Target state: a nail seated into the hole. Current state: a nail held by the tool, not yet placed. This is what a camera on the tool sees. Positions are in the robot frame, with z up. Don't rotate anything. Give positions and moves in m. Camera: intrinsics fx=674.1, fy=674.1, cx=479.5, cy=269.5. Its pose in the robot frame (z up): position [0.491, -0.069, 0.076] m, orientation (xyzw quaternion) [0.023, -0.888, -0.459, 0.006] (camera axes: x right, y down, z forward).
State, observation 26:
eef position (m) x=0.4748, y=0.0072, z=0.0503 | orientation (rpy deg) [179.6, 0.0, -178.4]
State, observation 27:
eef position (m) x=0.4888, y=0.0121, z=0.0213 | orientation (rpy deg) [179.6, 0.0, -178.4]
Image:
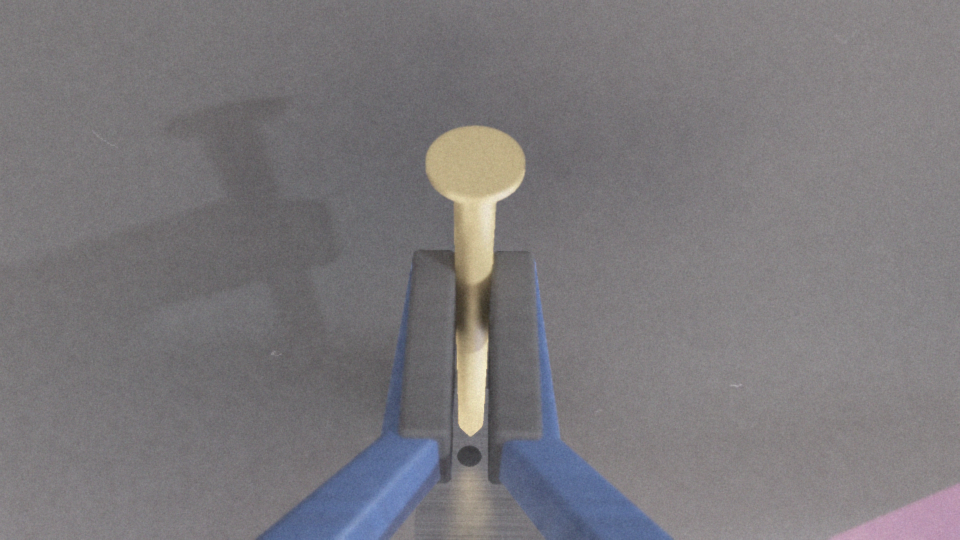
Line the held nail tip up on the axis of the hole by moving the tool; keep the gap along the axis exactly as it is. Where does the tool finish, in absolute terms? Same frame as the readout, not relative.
x=0.4890, y=0.0121, z=0.0216

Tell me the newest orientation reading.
[179.6, 0.0, -178.4]

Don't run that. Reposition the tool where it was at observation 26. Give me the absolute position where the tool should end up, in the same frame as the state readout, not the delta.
x=0.4748, y=0.0072, z=0.0503
